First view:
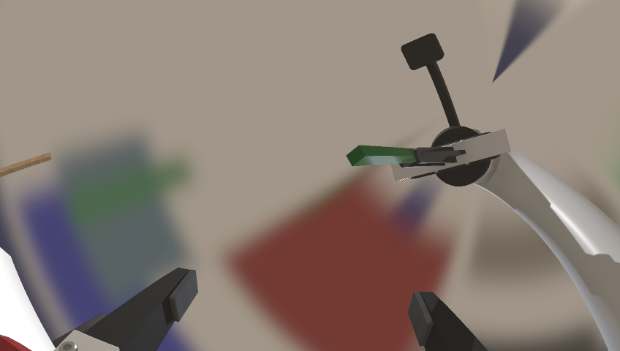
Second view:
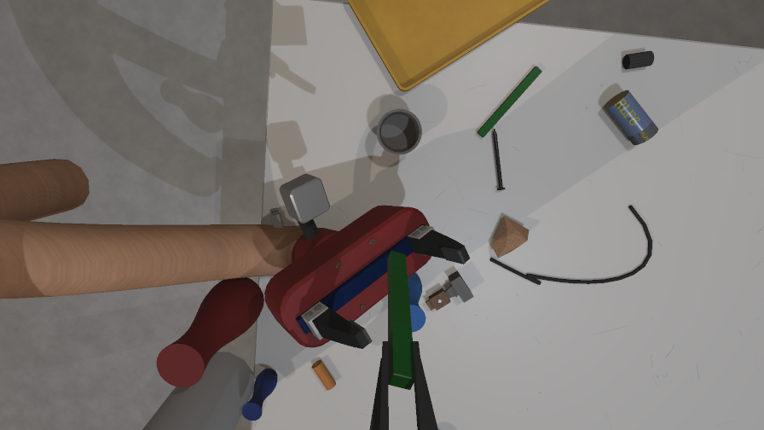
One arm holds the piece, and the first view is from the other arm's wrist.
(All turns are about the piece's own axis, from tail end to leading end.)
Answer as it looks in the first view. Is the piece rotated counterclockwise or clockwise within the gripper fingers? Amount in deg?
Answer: 18.7° counterclockwise
